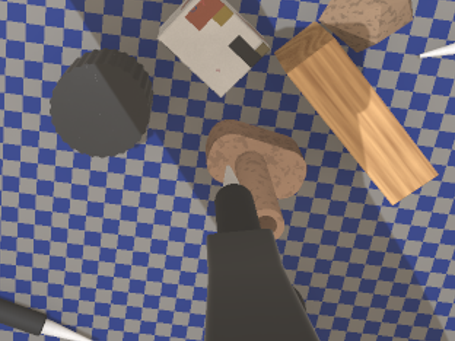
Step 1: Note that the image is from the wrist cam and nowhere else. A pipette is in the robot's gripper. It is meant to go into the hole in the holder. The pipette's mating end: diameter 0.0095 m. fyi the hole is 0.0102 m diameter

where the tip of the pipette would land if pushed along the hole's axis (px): x=228, y=166
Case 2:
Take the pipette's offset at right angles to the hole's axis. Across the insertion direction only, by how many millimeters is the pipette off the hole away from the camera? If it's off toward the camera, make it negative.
-31 mm
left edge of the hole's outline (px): x=253, y=228
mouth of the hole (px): x=265, y=226
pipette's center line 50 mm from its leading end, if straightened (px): x=238, y=230
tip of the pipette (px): x=228, y=167
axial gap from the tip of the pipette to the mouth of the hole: 1 mm
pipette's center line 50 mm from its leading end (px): x=236, y=218
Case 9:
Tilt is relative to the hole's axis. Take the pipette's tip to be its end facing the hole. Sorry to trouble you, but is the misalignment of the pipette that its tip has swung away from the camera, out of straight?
Yes
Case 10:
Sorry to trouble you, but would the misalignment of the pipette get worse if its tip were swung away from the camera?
Yes
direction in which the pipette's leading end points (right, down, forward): [0.03, -0.25, 0.97]
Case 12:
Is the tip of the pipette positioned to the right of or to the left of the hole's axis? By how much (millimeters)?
left, 10 mm
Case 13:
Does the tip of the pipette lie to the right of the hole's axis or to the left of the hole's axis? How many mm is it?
left, 10 mm
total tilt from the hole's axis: 5°
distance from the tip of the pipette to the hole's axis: 33 mm
